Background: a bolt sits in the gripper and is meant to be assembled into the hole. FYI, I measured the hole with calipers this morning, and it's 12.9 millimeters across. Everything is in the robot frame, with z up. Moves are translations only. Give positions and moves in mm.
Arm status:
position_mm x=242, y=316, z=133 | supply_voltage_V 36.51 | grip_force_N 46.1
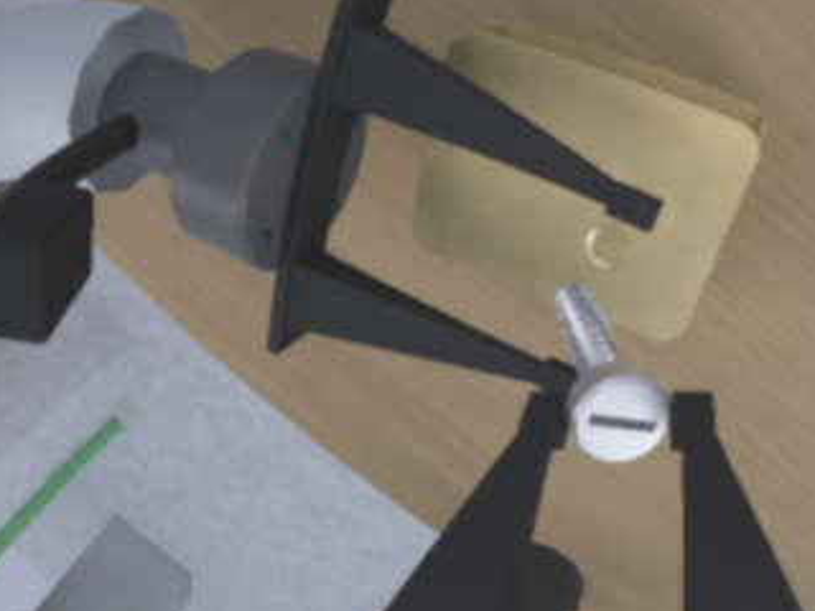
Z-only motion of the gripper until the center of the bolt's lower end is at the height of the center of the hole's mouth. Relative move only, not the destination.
x=0, y=0, z=-41
